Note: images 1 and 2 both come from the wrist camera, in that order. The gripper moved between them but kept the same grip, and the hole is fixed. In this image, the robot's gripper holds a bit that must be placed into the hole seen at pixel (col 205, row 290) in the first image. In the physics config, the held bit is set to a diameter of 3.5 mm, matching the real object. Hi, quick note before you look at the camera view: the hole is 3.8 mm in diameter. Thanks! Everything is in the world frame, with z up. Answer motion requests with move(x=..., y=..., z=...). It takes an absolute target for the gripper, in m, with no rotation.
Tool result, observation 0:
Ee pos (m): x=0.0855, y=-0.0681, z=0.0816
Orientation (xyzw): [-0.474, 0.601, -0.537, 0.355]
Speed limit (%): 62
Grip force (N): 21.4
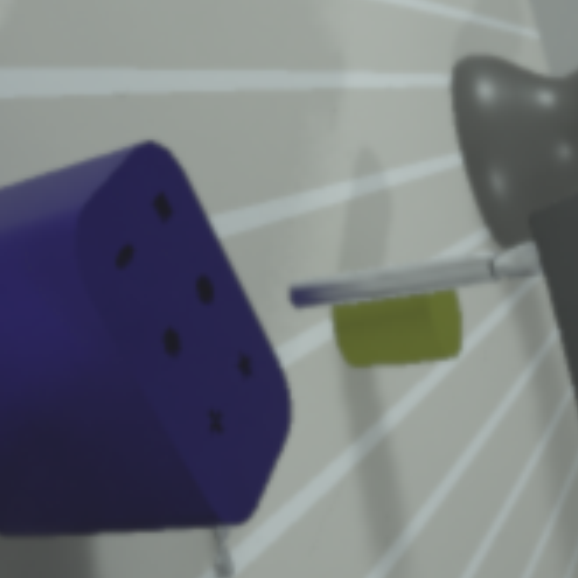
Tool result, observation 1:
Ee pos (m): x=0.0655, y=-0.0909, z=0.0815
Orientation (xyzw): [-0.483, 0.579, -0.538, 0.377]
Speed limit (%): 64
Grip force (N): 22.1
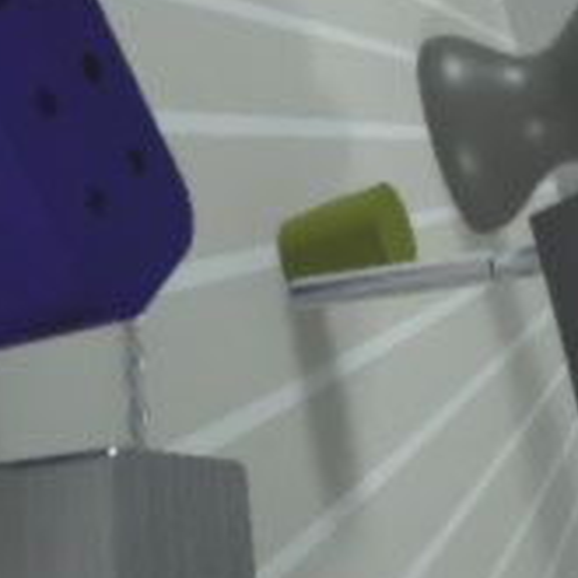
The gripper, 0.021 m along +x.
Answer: move(x=0.0865, y=-0.0909, z=0.0815)
